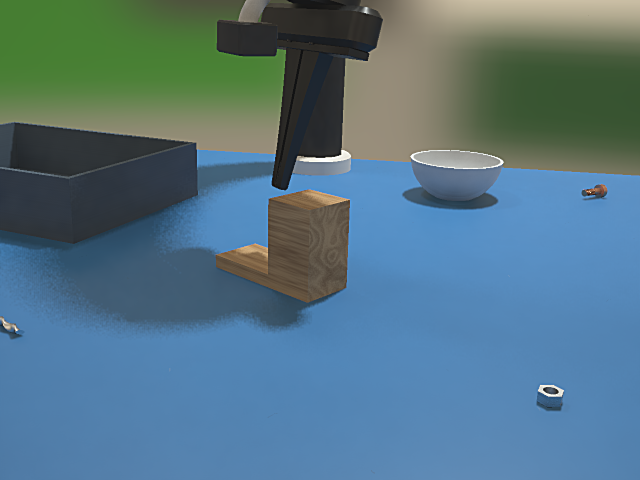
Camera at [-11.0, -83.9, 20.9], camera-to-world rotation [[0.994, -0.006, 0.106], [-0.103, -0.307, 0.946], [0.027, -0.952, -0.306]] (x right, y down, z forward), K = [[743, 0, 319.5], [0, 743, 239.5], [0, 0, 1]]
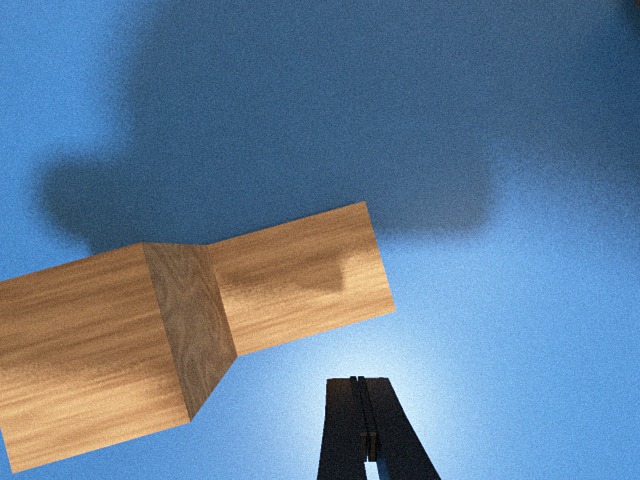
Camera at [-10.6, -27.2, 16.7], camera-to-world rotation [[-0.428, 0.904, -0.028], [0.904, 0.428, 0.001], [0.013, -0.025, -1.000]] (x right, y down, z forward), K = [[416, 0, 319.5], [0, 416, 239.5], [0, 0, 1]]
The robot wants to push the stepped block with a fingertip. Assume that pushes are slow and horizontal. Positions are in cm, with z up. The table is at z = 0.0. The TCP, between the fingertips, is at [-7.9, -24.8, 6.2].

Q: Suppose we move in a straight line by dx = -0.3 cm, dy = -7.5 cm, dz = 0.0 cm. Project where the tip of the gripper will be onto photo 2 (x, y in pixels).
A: [91, 250]

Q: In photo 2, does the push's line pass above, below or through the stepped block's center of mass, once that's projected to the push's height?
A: Above it

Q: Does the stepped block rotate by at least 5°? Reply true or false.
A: true

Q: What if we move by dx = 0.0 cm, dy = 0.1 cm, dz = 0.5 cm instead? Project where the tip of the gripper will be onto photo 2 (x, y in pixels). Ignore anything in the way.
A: [361, 395]

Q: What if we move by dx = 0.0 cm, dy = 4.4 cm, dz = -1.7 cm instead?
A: [486, 432]

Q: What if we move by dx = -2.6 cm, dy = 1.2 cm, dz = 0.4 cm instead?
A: [446, 316]

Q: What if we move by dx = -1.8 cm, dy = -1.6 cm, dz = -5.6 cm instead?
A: [324, 278]

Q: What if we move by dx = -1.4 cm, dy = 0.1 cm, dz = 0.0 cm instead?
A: [385, 339]

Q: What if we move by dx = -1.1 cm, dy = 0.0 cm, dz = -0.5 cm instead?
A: [372, 341]
